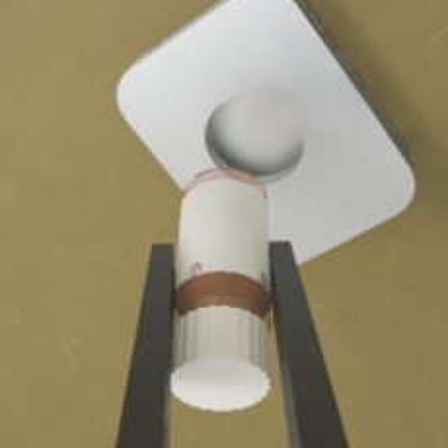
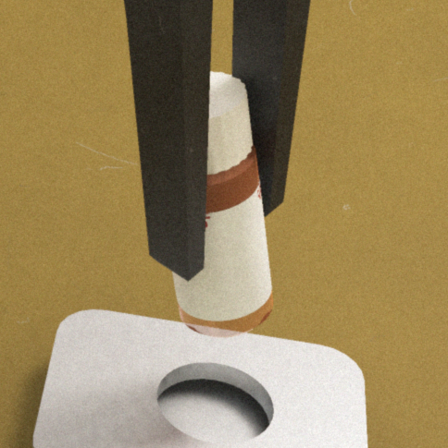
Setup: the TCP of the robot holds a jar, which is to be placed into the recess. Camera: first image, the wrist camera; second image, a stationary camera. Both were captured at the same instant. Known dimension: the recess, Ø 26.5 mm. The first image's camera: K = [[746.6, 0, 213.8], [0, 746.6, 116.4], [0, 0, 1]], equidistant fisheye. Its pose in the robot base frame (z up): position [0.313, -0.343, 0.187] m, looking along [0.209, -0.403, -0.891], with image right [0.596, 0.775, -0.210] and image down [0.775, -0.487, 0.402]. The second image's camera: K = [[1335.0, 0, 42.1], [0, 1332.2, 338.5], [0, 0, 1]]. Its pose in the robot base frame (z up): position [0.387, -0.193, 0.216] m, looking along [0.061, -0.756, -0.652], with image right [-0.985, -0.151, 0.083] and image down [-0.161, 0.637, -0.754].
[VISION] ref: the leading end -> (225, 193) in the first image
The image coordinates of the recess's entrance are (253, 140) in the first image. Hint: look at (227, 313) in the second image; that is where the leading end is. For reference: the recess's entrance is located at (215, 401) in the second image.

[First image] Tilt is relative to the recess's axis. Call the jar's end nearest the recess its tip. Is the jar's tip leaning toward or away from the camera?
It's leaning toward the camera.
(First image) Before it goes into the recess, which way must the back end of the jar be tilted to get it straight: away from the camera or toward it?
The back end must be tilted 9° toward the camera.
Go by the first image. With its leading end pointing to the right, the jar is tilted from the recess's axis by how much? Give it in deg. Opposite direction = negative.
-13
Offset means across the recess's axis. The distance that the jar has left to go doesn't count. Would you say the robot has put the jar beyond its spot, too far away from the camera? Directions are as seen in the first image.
Yes
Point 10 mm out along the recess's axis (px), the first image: (247, 158)
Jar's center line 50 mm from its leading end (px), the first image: (220, 368)
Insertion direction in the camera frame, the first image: [0.21, -0.40, 0.89]
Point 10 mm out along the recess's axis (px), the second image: (222, 368)
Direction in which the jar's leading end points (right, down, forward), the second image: [0.20, 0.76, 0.61]
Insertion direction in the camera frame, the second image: [-0.08, 0.75, 0.65]
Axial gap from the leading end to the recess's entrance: 21.4 mm
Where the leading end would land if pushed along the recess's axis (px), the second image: (210, 385)
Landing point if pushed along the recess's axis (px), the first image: (241, 153)
